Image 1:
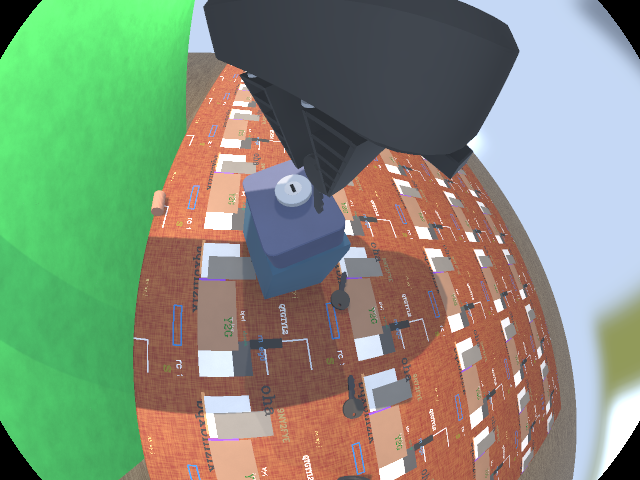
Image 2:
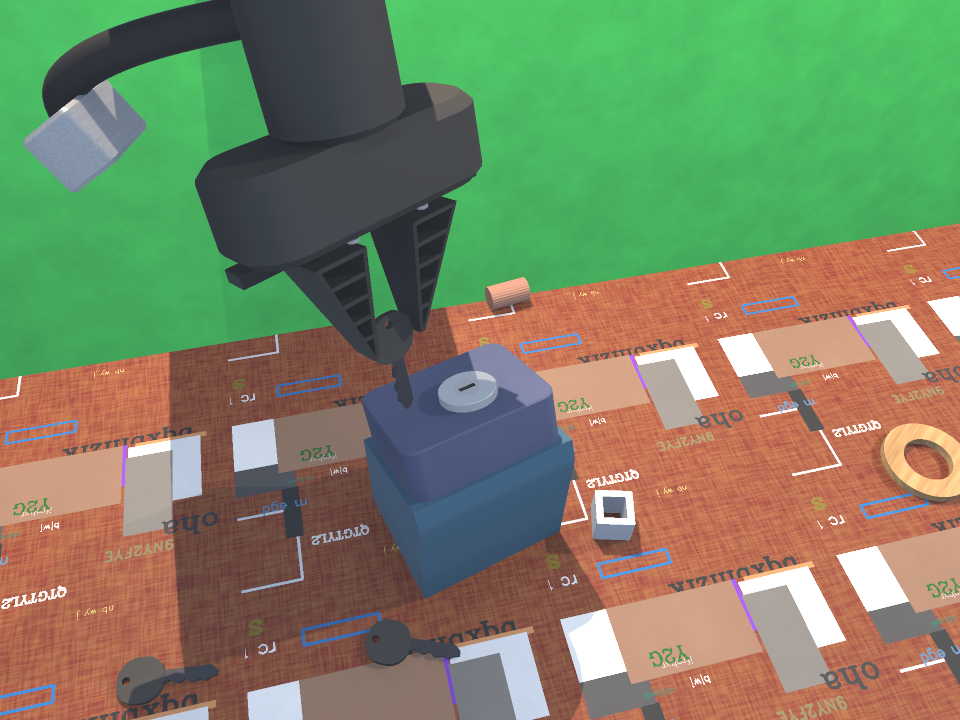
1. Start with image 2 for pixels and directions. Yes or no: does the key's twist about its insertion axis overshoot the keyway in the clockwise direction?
No

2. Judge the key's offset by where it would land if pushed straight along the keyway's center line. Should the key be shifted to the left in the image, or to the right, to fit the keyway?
It should be shifted to the right.

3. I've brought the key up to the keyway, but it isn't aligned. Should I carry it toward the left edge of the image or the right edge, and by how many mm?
The right edge, 29.7 mm

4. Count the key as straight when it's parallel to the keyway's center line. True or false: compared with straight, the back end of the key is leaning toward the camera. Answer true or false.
true

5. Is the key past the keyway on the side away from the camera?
No
